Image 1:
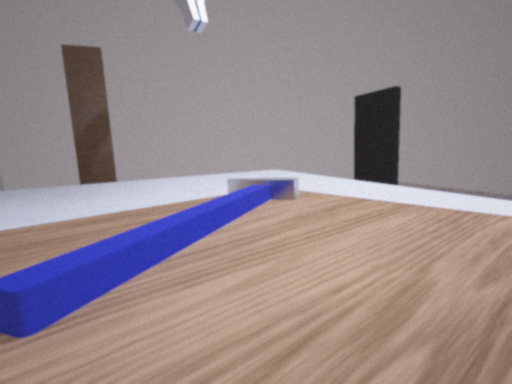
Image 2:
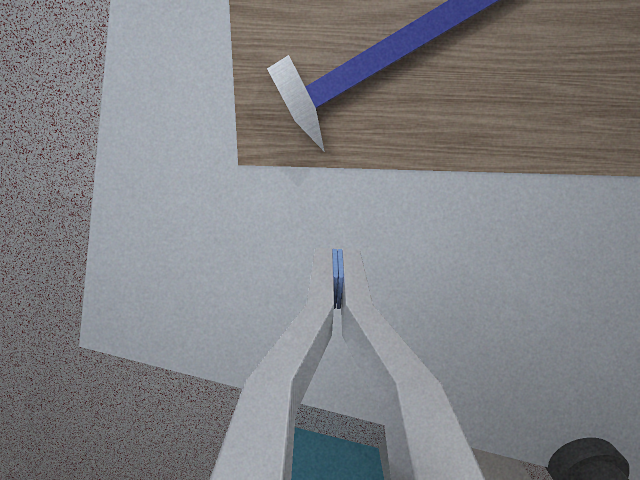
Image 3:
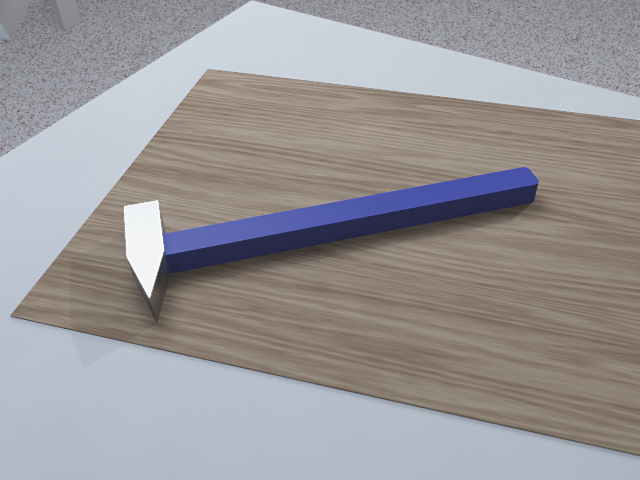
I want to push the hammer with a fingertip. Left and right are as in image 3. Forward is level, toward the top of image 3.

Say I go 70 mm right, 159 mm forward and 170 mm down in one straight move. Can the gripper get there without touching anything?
Yes
